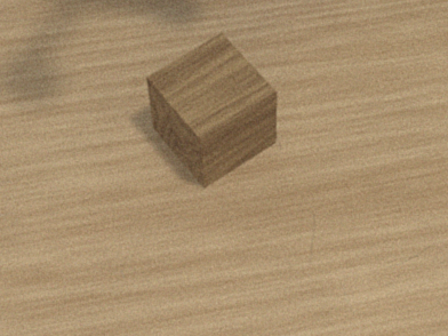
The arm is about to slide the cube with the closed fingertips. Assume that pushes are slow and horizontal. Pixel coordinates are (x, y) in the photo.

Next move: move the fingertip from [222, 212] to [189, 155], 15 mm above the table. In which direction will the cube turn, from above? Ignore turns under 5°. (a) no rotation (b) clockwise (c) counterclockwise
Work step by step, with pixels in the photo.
In the photo, it goes mostly up.
The center of mass is at [213, 110]. Projected to the push's height, it's at [213, 124].
The push's line passes left of the center of mass.
Pushing up, left of the center of mass, turns it clockwise.
Answer: b
